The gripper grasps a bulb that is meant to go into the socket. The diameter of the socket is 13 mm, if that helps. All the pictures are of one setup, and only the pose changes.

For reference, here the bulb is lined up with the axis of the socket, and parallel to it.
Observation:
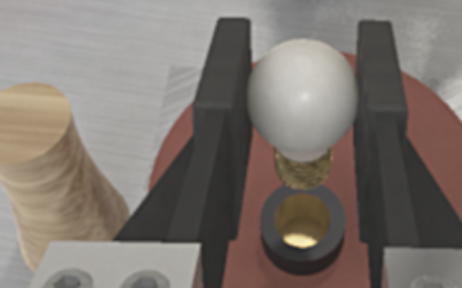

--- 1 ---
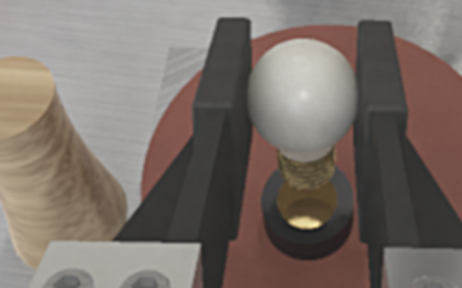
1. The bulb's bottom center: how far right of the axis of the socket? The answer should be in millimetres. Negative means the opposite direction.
0.3
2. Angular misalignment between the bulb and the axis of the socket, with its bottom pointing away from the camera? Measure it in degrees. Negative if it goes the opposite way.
0.0
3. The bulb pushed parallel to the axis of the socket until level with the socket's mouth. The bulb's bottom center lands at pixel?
[308, 187]

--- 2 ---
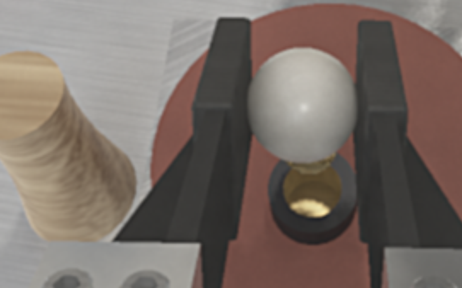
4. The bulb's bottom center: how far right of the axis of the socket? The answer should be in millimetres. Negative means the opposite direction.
-0.2
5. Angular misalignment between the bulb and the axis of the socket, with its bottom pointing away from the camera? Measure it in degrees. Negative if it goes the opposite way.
6.2
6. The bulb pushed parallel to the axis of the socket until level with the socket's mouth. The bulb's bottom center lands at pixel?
[310, 168]

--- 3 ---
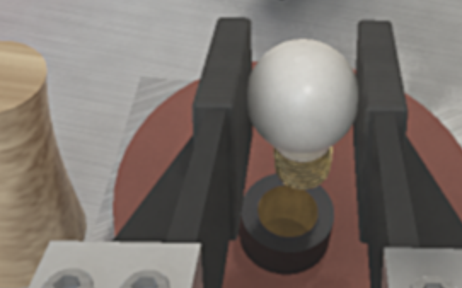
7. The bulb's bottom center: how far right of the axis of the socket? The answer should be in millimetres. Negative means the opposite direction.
1.6
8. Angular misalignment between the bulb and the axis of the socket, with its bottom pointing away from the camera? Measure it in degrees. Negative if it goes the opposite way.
10.2
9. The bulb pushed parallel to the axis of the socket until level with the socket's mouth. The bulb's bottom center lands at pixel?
[297, 197]
